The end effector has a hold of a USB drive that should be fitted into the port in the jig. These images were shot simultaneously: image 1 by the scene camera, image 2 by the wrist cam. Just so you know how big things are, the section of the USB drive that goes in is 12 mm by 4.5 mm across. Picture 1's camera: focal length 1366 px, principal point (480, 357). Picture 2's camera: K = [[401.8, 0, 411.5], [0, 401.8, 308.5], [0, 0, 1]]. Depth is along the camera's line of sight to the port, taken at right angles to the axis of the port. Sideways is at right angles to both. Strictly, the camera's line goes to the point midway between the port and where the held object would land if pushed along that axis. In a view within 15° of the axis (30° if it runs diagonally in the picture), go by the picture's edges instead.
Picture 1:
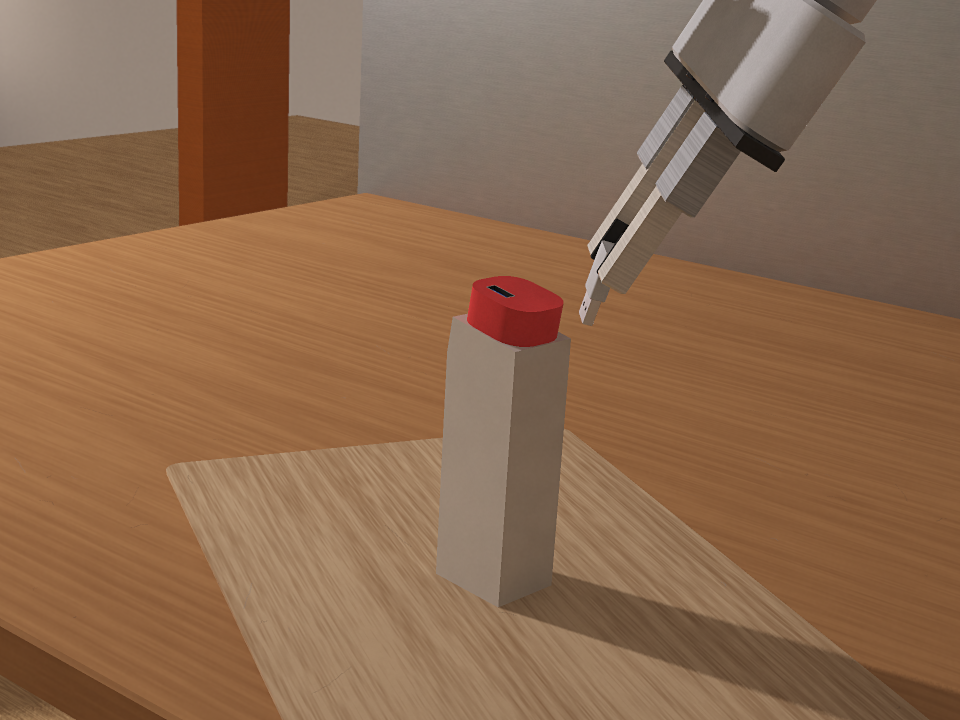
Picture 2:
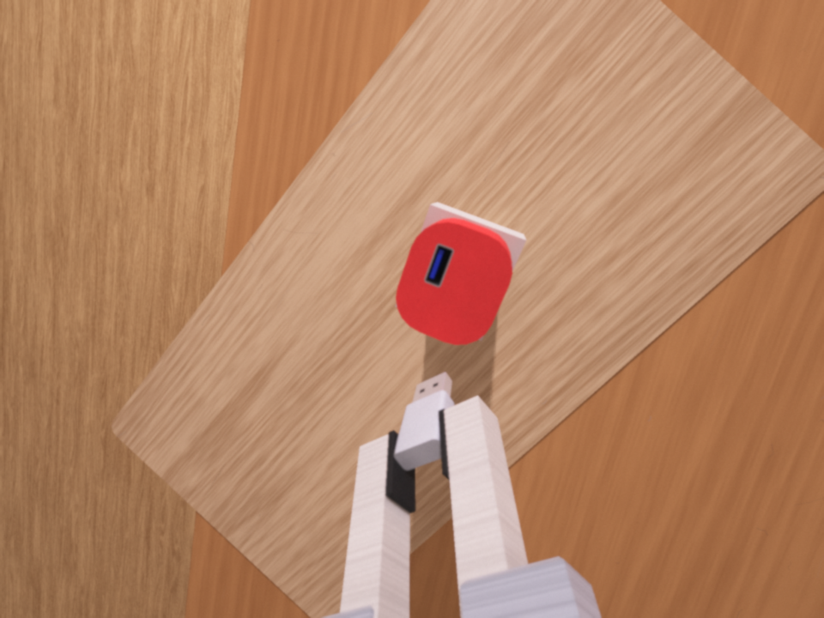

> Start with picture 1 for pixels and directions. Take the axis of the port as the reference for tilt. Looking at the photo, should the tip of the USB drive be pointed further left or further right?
It should be pointed further right.
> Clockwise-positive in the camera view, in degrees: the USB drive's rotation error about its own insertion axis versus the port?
38.8°
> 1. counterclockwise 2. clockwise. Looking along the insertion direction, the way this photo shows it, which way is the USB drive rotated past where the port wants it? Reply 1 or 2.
2
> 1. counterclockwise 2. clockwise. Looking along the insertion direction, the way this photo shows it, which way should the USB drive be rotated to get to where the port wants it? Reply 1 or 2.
1
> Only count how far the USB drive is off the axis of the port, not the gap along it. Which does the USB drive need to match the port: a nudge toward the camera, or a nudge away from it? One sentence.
It needs a nudge away from the camera.
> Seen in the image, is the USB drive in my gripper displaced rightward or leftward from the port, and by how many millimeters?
Rightward, 37.8 mm
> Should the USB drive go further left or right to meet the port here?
left
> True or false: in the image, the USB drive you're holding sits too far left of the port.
False
